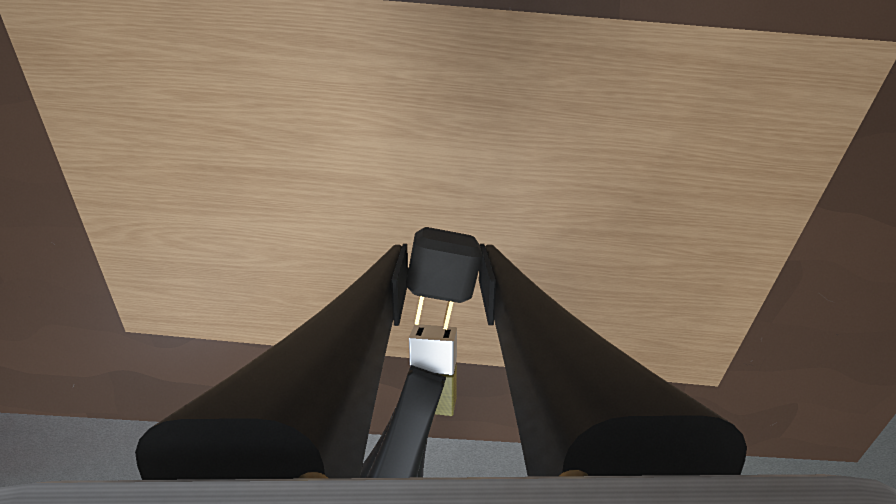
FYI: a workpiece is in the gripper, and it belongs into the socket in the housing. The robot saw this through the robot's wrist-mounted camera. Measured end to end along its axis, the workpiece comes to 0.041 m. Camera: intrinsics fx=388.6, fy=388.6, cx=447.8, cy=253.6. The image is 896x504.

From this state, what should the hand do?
Swing the workpiece's tail end 11° left, pivoting on its tip. Turn it 10° clockwise, as seen from its tail end. Shift the workpiece 1.1 mm right and 5.1 mm away from the camera. Then push it straight in.
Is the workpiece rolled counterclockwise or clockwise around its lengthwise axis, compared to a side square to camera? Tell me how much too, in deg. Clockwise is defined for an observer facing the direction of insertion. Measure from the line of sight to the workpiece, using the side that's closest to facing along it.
counterclockwise, 5°
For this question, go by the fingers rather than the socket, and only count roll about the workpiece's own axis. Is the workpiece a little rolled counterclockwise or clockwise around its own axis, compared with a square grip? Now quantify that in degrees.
counterclockwise, 1°
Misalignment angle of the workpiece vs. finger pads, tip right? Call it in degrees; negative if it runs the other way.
-11
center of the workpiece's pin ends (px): (430, 323)
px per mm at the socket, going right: 2.2
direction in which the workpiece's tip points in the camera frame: [-0.20, 0.92, 0.35]
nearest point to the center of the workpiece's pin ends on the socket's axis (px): (433, 317)
